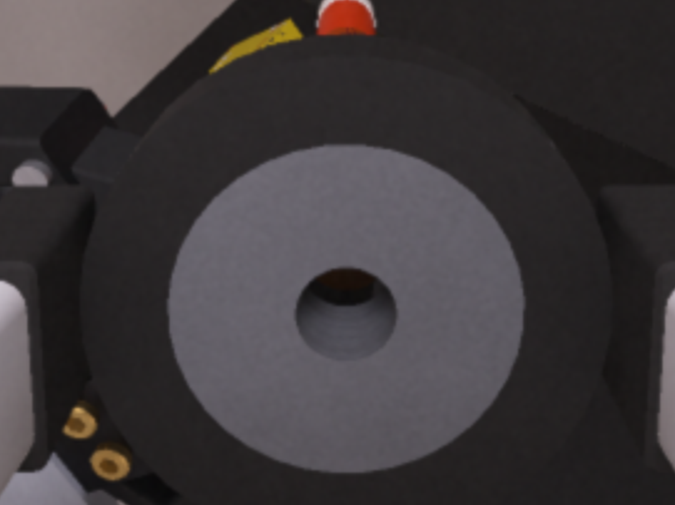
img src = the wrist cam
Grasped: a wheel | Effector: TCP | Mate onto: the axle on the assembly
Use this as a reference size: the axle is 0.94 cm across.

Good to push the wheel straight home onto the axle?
Not yet. Tilt the wheel's back end 5.0° away from the camera, pivoting on its leading end. Then push it straight on.
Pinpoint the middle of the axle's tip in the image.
[346, 254]
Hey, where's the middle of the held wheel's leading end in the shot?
[346, 264]
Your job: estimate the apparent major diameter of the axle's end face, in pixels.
81 px
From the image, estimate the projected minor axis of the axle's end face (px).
72 px
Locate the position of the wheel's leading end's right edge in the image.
[583, 264]
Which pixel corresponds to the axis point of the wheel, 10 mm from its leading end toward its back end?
[346, 311]
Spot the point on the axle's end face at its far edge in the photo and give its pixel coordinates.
[346, 290]
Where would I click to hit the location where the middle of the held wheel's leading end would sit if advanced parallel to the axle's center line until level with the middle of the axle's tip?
[346, 251]
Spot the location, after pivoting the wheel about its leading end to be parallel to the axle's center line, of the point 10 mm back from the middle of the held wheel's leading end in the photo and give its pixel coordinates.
[346, 319]
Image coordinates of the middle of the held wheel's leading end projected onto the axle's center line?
[346, 267]
